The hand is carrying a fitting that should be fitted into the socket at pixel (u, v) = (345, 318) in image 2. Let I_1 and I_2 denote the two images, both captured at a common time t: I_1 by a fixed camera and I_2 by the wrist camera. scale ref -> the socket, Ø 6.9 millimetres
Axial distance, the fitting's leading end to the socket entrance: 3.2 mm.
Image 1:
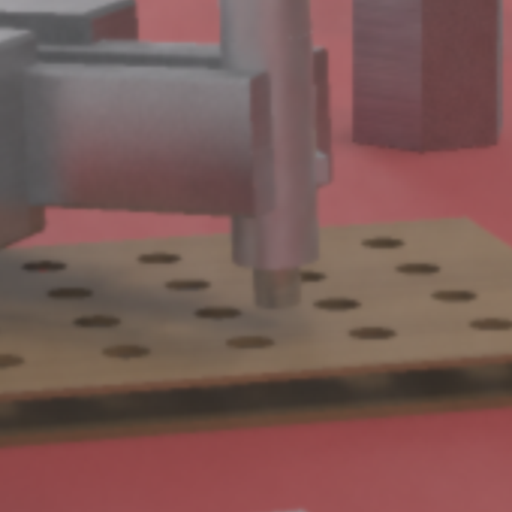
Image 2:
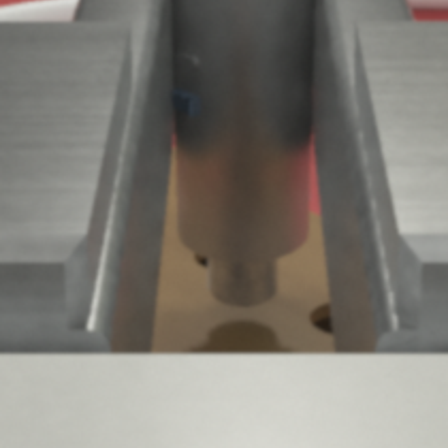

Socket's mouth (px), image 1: (250, 342)
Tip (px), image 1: (277, 303)
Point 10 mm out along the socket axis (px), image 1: (249, 271)
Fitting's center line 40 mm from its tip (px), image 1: (265, 20)
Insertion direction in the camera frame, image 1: [0.01, 0.99, 0.14]
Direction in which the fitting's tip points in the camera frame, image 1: [0.05, 0.99, 0.12]
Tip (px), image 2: (243, 289)
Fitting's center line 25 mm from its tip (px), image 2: (243, 44)
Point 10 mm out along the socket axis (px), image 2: (347, 223)
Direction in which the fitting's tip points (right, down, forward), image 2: [0.00, 0.93, 0.37]
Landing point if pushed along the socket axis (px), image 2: (243, 319)
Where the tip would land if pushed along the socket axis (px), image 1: (278, 326)
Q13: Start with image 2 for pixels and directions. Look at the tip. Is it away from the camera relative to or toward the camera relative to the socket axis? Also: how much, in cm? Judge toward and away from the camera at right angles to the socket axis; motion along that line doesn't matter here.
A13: Toward, 0.1 cm
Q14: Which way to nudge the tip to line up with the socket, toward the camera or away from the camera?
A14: Away
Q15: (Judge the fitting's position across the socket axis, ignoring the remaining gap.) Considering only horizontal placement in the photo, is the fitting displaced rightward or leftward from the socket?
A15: It's displaced leftward.
